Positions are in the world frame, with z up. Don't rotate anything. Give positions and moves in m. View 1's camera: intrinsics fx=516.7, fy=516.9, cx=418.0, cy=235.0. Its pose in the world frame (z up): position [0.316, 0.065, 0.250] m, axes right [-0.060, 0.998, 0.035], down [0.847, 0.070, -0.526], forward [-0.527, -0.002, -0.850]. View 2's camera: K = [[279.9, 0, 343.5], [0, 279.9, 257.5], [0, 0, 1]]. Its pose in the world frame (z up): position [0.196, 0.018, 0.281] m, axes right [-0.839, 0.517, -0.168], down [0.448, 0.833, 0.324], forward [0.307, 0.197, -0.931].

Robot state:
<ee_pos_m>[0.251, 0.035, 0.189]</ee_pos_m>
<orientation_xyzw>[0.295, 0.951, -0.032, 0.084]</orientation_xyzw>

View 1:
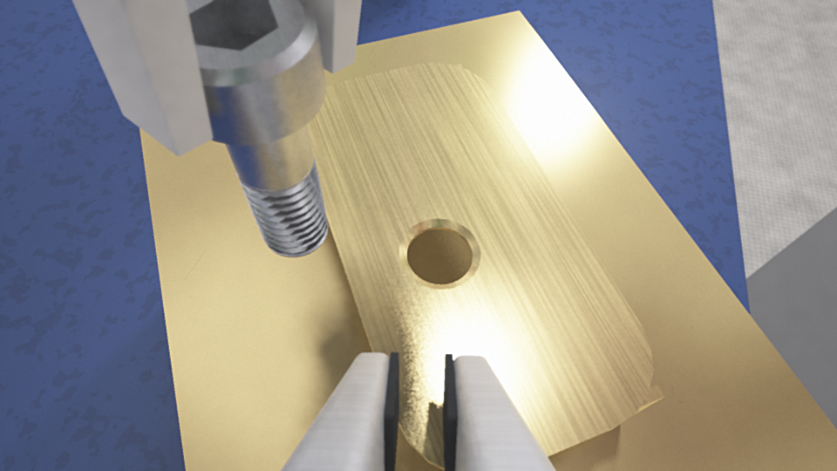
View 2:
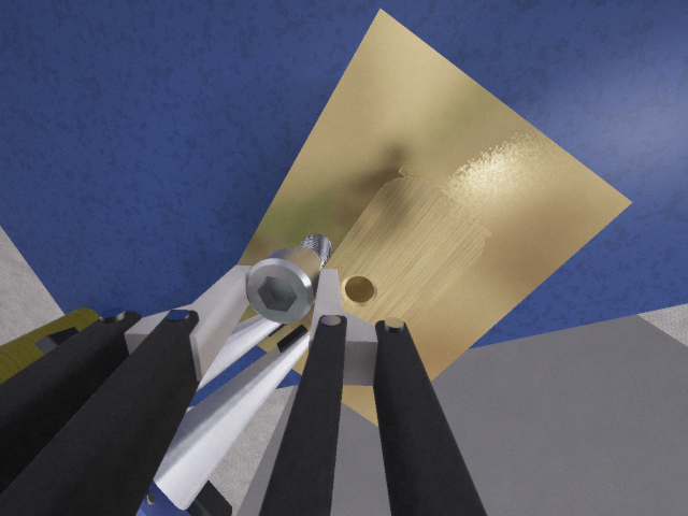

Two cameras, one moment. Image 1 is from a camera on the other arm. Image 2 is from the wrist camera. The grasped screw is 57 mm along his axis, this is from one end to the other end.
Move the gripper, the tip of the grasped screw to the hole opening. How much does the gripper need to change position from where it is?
[-0.003, 0.036, -0.011]
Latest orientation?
[0.295, 0.951, -0.032, 0.084]
